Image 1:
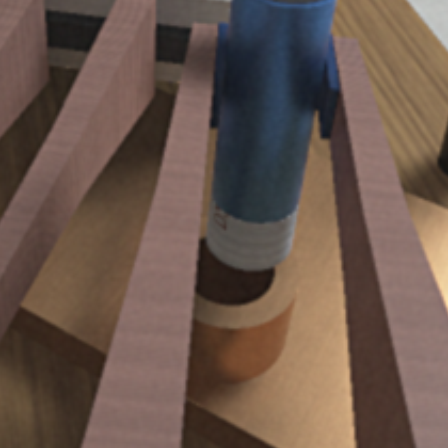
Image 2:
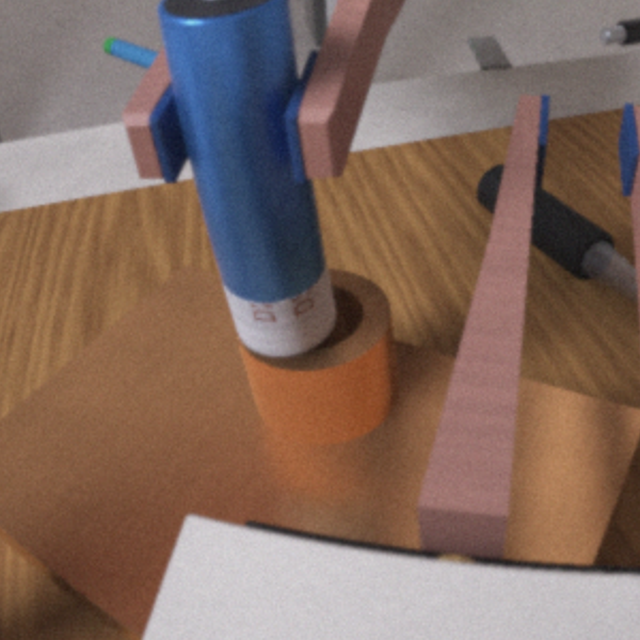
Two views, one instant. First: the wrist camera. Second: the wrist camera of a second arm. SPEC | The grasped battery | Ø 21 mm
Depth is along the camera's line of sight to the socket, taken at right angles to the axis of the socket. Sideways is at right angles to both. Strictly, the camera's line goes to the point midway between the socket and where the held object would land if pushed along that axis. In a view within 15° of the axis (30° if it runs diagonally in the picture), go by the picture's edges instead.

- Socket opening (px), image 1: [229, 267]
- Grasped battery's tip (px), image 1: [248, 239]
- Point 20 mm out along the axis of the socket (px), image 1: [237, 211]
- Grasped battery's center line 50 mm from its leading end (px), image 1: [273, 66]
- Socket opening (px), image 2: [312, 315]
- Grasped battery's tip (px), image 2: [286, 319]
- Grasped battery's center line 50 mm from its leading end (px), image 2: [240, 106]
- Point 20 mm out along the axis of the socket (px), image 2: [299, 239]
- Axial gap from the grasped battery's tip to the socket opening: 3.9 mm
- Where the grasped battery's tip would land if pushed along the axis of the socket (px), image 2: [289, 333]
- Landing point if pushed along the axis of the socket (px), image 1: [246, 250]
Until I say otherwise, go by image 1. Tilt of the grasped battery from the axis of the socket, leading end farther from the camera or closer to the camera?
Closer
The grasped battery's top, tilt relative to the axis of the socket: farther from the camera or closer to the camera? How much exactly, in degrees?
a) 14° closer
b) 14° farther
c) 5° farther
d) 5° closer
c
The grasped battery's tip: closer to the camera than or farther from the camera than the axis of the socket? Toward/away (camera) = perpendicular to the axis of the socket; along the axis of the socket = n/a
Farther
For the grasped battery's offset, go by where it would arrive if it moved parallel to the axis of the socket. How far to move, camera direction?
6.3 mm toward the camera.
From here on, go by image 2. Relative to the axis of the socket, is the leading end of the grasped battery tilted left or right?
Right
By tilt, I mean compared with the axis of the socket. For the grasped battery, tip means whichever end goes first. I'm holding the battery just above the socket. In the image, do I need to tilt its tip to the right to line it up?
No
